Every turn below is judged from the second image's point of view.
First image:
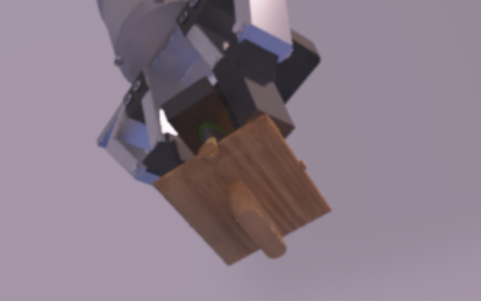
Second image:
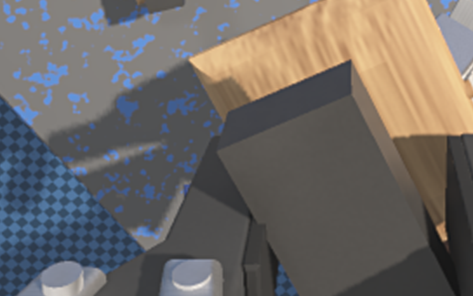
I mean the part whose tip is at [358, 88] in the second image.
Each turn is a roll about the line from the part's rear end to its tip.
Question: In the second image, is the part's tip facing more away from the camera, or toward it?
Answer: away

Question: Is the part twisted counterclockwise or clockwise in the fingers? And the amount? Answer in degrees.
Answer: counterclockwise, 24°

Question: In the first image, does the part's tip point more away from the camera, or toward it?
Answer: toward
